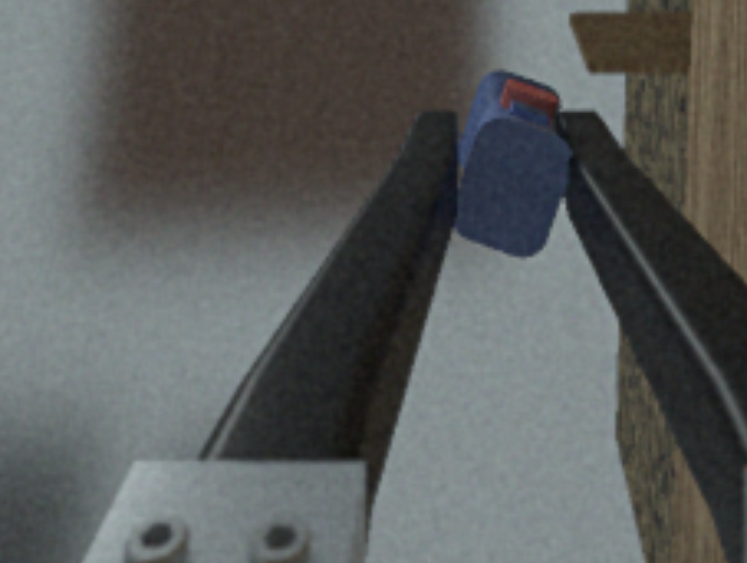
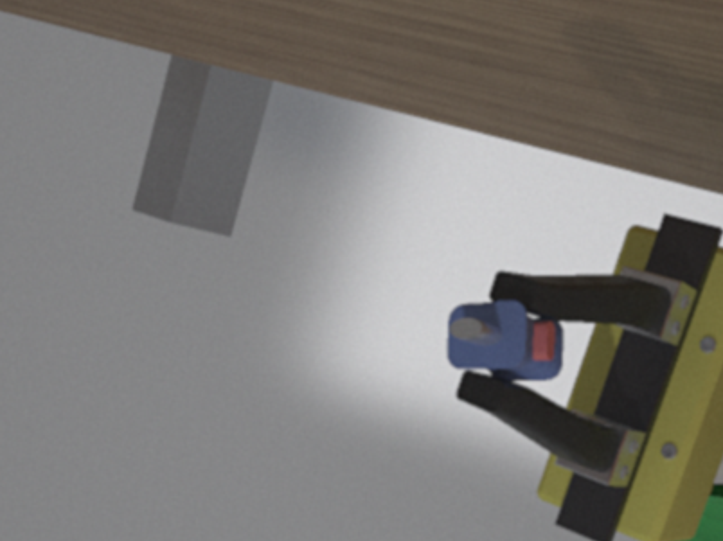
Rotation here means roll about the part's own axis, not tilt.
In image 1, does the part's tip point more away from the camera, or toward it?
Away
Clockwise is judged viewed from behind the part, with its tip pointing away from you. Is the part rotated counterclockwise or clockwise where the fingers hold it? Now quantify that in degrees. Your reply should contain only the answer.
19.0° clockwise
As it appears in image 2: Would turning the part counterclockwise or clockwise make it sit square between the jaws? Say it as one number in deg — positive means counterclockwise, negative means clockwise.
-19.0
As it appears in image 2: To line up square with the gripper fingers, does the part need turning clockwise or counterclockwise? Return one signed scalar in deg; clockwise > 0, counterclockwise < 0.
+19.0
